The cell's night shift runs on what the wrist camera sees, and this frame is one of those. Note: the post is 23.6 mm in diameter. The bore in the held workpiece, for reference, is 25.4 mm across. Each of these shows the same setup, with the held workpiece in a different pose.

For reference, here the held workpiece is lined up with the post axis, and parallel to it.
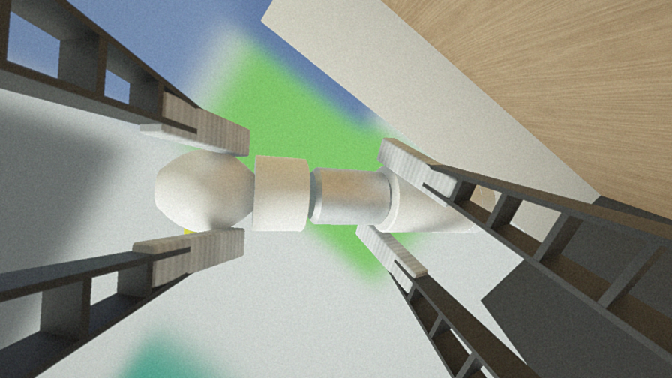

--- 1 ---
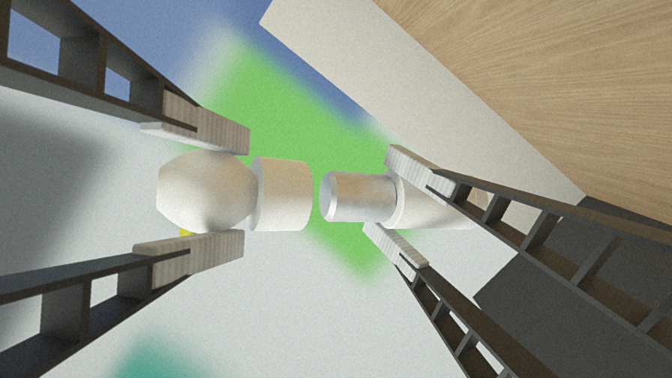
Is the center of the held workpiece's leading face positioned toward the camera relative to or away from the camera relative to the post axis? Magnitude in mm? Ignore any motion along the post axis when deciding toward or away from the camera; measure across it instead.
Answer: Toward, 6.2 mm
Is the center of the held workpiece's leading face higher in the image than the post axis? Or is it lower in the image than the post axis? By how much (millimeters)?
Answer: Lower, 0.5 mm
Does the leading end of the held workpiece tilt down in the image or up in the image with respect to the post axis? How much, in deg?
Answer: Down, 0.6 deg
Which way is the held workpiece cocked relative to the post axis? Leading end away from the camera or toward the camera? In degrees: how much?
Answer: Away, 9.8 deg
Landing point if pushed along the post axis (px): [328, 197]
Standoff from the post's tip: 13.0 mm

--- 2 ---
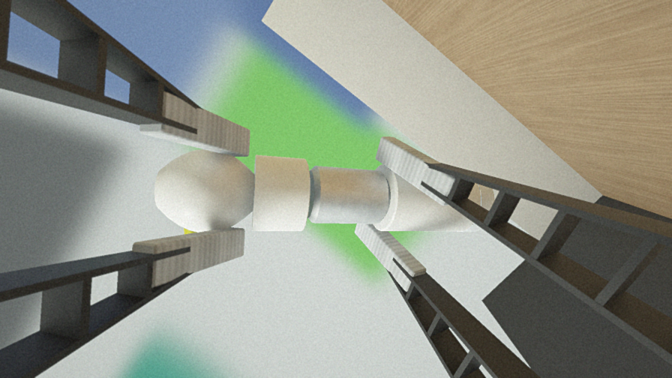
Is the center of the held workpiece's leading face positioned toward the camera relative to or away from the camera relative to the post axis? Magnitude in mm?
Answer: Toward, 0.3 mm
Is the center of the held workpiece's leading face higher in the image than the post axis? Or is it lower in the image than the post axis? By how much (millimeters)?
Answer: Lower, 0.4 mm
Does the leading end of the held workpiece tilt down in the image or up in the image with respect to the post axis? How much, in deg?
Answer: Up, 0.1 deg
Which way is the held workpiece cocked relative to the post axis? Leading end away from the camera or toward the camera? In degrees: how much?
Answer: 0.0 deg
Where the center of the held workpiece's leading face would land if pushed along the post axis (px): [309, 195]
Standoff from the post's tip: 2.7 mm

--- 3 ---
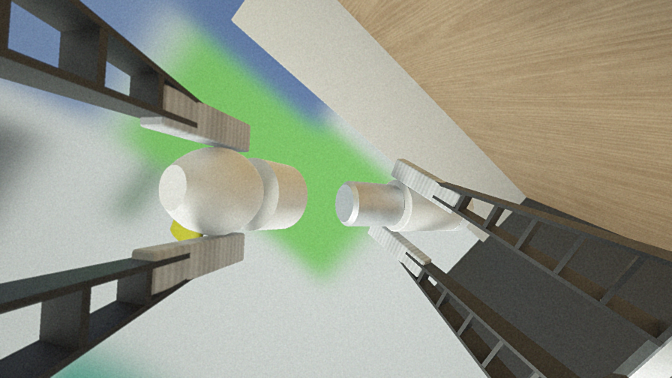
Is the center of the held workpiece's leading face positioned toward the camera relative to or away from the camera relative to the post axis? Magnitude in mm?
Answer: Toward, 2.3 mm
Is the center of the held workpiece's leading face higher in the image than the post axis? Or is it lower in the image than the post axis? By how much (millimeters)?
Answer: Higher, 1.9 mm
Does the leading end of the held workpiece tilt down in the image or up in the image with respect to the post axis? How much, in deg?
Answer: Down, 0.9 deg
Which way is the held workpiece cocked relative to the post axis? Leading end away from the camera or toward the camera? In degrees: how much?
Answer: Away, 33.6 deg
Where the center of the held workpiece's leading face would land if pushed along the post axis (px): [346, 199]
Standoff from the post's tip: 34.1 mm

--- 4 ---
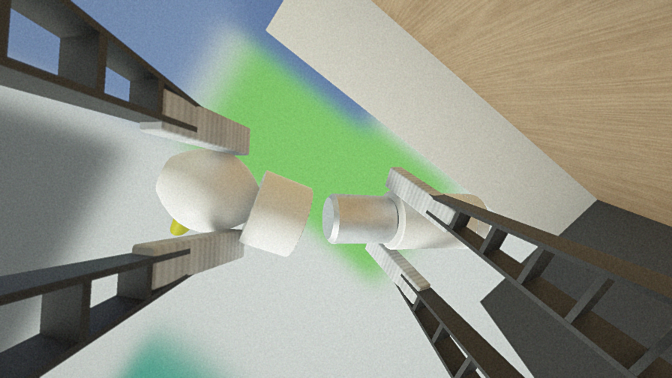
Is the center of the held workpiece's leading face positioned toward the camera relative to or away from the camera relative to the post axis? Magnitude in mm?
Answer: Toward, 14.0 mm
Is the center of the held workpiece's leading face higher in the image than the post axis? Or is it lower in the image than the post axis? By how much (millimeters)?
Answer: Lower, 1.7 mm
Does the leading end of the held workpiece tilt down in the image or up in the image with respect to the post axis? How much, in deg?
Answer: Down, 18.5 deg
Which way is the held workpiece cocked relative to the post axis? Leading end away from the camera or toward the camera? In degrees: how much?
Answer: Away, 2.1 deg
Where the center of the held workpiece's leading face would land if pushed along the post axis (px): [336, 222]
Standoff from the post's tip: 16.5 mm

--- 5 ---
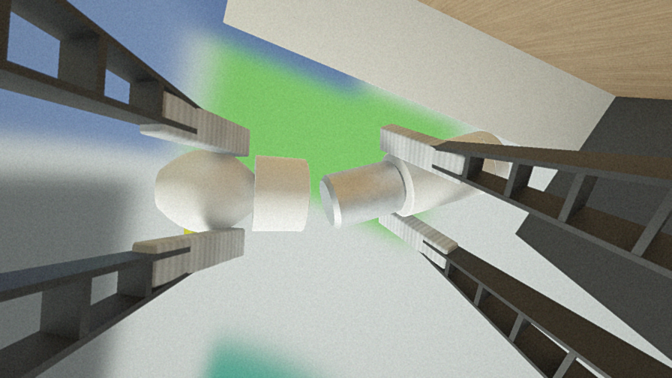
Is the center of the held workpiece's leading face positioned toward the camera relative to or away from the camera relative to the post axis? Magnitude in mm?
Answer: Toward, 1.4 mm
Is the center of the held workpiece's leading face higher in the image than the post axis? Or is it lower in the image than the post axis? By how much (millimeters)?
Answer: Higher, 5.8 mm
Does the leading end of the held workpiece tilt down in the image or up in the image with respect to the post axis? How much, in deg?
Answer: Down, 16.5 deg
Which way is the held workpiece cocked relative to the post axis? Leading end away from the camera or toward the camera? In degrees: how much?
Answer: Away, 4.1 deg
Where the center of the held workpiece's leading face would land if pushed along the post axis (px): [323, 189]
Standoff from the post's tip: 9.2 mm

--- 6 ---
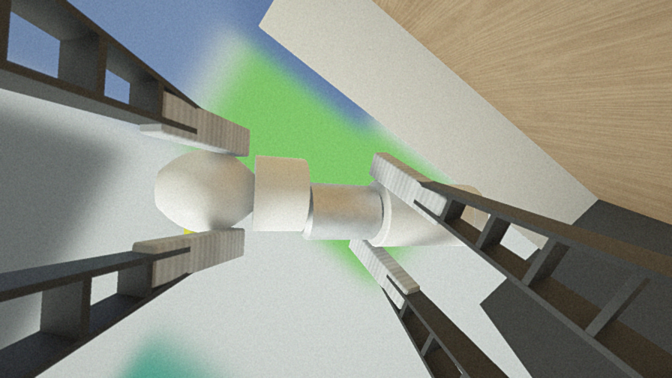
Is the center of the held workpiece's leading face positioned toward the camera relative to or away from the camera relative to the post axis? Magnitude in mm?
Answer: Toward, 0.6 mm
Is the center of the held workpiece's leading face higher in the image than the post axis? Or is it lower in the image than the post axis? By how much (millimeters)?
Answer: Higher, 6.4 mm
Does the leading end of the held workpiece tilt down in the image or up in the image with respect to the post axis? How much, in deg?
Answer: 0.0 deg
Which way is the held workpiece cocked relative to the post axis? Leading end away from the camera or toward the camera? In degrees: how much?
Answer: 0.0 deg
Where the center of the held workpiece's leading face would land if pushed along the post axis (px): [302, 194]
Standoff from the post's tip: 0.1 mm

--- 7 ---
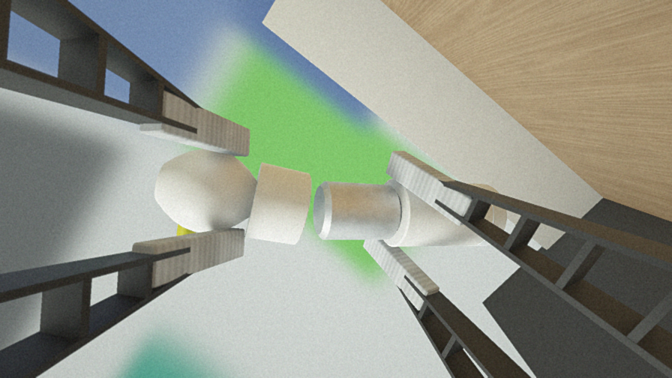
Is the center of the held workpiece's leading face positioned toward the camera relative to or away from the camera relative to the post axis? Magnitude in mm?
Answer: Away, 3.5 mm
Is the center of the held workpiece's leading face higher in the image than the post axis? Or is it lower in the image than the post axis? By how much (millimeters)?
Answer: Higher, 0.4 mm
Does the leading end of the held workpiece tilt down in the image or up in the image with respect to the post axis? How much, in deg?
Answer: Down, 9.2 deg
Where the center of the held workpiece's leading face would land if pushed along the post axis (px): [316, 208]
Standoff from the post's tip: 6.5 mm
